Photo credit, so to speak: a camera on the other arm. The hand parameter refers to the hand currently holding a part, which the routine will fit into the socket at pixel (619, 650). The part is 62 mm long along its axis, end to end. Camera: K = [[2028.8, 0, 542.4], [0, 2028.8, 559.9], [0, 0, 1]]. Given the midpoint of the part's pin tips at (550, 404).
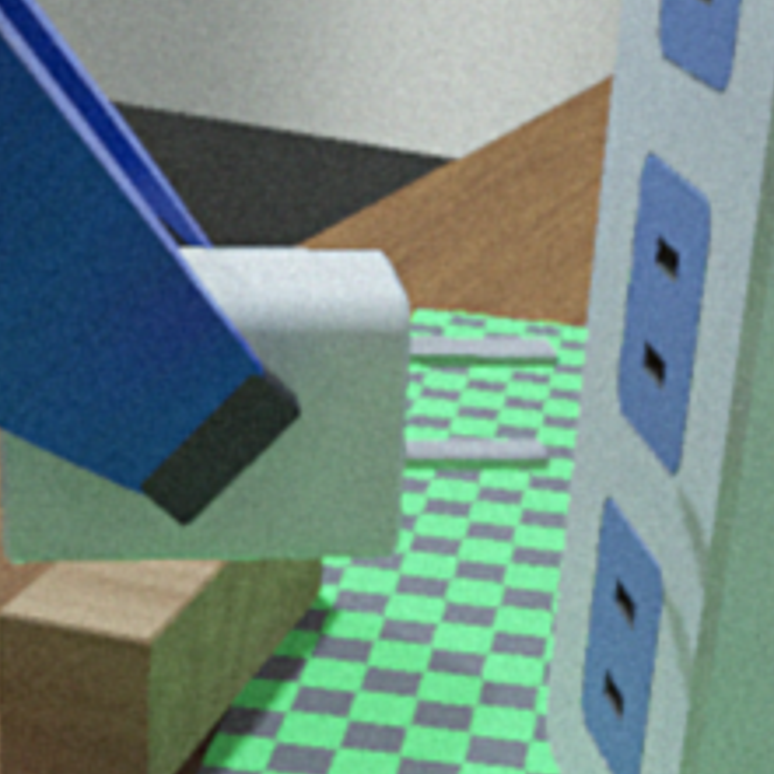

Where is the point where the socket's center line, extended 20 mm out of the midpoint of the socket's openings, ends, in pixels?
(461, 654)
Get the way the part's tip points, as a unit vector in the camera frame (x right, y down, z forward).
[0.98, -0.02, 0.21]
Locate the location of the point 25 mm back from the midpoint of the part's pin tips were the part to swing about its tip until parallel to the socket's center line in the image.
(339, 402)
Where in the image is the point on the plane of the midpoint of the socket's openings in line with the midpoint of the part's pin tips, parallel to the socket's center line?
(639, 404)
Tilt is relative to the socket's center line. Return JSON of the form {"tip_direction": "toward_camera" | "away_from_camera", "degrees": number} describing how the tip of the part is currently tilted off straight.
{"tip_direction": "toward_camera", "degrees": 3}
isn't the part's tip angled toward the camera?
yes
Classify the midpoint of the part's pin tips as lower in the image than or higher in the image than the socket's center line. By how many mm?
higher, 30 mm
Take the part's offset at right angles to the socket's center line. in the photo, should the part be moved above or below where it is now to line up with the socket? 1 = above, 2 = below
2
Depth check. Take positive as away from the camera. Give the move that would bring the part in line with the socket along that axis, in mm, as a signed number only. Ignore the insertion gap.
+9
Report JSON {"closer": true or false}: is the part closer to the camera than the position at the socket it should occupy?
{"closer": true}
